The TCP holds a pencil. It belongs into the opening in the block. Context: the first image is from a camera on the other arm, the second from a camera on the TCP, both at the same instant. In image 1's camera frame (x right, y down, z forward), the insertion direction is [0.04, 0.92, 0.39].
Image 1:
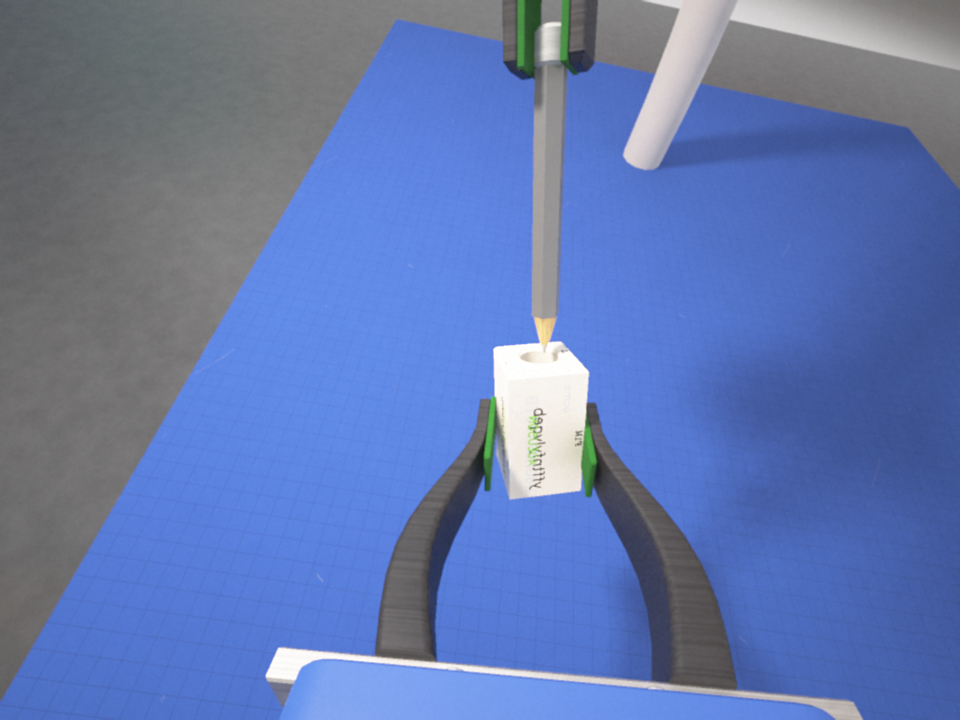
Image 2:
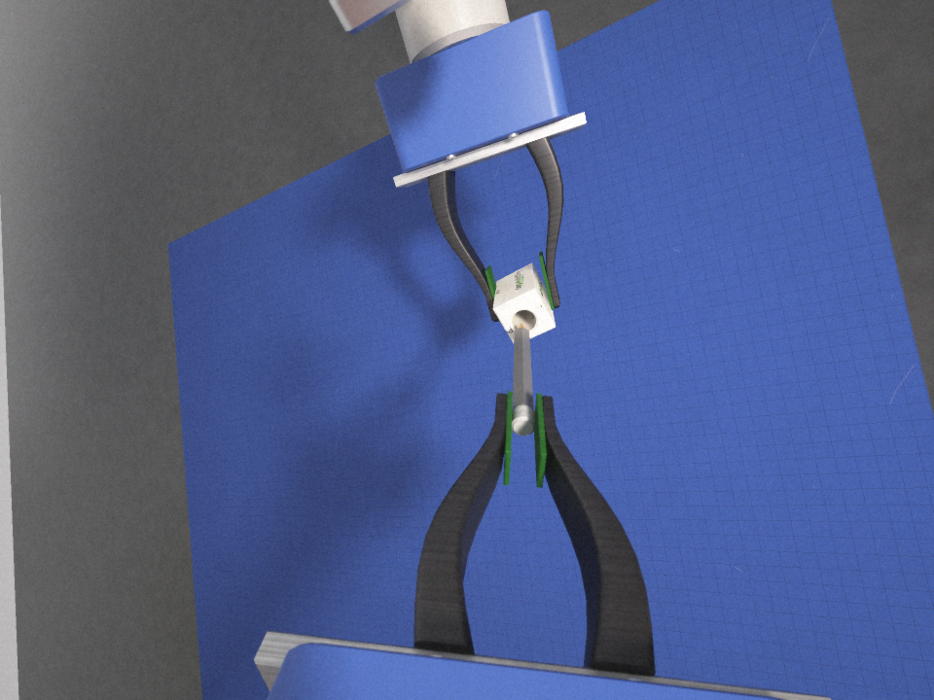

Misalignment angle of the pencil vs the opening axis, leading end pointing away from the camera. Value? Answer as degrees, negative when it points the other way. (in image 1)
0
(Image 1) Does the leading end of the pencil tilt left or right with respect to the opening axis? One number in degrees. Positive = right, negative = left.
0
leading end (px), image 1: (544, 352)
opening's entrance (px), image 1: (539, 355)
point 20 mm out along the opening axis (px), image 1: (540, 298)
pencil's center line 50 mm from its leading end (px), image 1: (548, 198)
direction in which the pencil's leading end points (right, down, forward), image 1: [0.04, 0.92, 0.39]
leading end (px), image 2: (521, 323)
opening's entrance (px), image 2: (524, 321)
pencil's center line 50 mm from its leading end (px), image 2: (522, 369)
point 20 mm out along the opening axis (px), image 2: (524, 337)
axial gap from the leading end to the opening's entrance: 1 mm
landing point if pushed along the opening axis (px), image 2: (521, 323)
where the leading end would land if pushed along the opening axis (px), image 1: (544, 354)
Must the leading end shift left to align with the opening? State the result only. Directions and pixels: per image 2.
no
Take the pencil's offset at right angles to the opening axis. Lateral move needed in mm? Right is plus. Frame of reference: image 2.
1 mm
